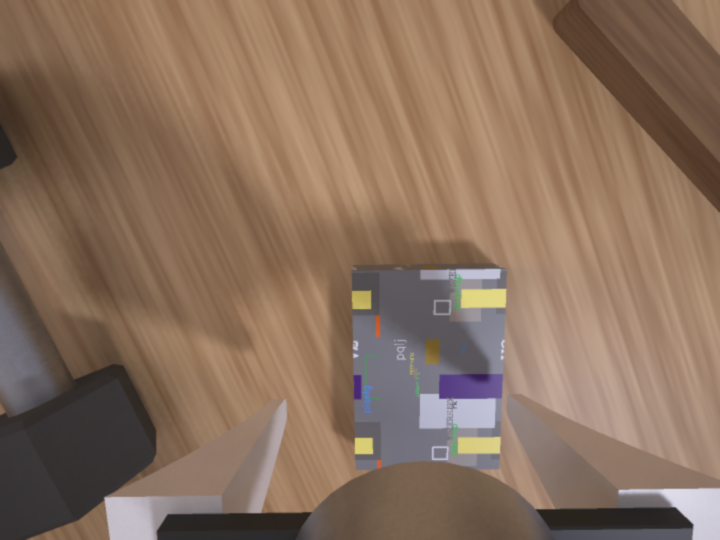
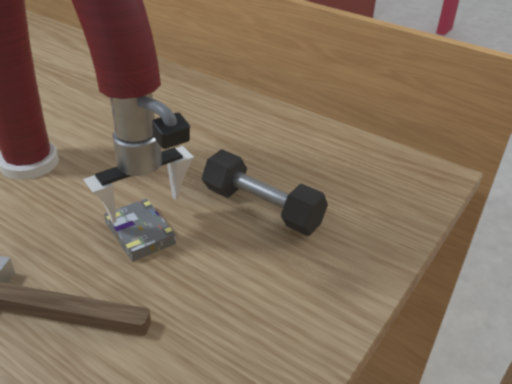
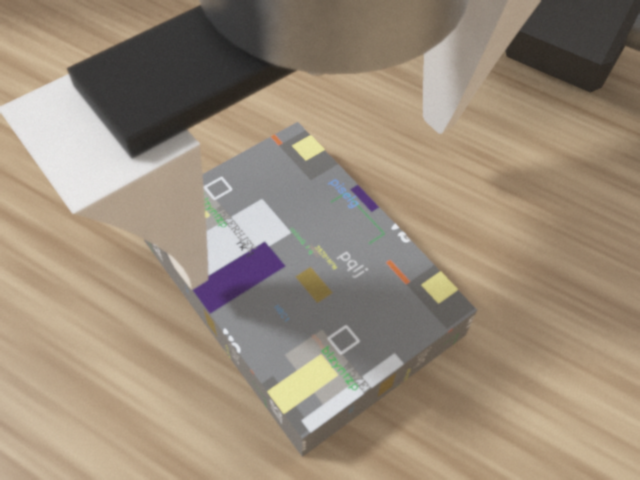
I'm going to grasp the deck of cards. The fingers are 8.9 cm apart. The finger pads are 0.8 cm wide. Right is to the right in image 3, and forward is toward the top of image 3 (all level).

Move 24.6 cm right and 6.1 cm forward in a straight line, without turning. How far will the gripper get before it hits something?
About 10.6 cm
